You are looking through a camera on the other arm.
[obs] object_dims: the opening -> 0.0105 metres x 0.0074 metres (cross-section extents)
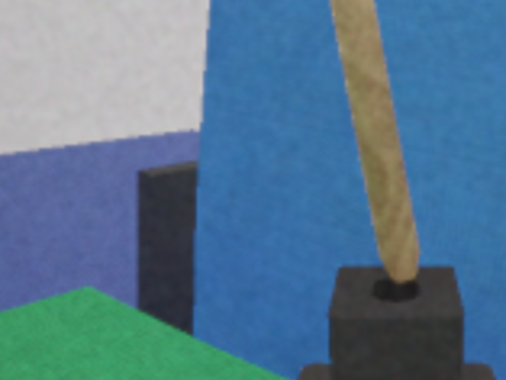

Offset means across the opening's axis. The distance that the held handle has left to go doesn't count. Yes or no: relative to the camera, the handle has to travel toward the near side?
Yes
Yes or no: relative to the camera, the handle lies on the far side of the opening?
Yes
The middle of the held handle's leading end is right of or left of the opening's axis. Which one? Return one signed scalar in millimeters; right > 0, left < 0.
1.2
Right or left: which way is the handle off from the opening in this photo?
It's off to the right.
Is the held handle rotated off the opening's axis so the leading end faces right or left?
right
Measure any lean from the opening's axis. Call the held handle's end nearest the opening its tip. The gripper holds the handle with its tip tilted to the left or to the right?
The tip is tilted to the right.
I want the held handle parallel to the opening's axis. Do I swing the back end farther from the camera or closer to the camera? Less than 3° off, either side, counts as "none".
none
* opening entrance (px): (396, 289)
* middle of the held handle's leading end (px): (403, 274)
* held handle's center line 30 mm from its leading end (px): (368, 89)
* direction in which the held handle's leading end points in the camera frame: [0.18, 0.97, 0.14]
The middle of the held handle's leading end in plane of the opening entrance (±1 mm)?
yes
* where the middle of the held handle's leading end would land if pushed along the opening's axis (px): (403, 279)
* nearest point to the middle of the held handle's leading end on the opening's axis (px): (396, 284)
